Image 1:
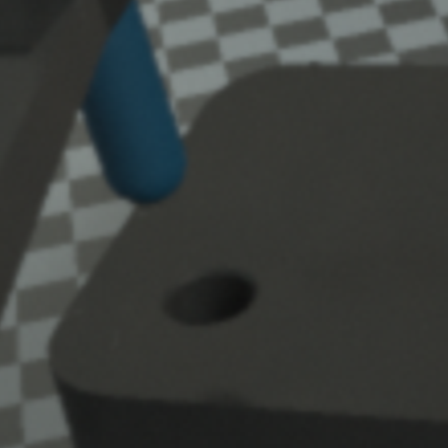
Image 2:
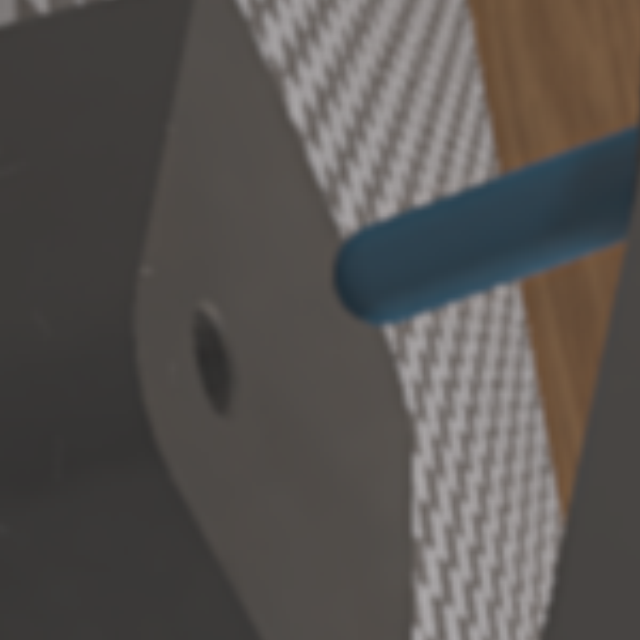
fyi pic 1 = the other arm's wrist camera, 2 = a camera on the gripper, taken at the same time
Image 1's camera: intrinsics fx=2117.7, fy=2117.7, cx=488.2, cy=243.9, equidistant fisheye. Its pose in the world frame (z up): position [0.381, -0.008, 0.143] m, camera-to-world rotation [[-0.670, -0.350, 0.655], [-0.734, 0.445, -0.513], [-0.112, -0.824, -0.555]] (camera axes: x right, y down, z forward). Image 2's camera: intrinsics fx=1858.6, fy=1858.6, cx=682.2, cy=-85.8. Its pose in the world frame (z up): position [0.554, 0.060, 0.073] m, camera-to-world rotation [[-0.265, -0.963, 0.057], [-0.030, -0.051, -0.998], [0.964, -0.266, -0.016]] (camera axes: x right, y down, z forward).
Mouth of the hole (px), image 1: (210, 296)
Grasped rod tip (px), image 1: (155, 197)
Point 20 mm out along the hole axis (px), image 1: (172, 126)
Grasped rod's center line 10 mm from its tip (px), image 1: (126, 110)
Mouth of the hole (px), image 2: (216, 360)
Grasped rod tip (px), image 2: (337, 290)
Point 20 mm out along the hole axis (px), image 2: (450, 296)
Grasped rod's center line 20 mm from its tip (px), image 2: (566, 206)
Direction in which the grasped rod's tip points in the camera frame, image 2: [-0.93, 0.35, 0.06]
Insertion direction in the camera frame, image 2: [-0.96, 0.27, 0.02]
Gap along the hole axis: 11.6 mm
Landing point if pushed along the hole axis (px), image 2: (200, 328)
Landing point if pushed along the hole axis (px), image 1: (178, 293)

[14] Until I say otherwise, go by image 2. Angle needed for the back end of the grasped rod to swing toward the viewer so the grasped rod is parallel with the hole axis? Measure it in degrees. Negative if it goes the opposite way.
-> -3

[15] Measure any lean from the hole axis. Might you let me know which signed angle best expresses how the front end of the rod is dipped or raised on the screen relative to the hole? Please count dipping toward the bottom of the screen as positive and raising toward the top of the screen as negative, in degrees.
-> +5°

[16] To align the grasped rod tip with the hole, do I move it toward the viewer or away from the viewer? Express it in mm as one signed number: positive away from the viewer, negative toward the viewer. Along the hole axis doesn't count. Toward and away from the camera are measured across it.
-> 2.1

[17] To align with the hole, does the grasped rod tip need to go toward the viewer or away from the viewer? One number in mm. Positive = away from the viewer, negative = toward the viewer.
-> 2.1

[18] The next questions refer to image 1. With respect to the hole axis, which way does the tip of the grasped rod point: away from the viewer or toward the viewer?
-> Toward

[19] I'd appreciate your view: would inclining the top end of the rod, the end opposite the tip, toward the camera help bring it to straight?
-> Yes
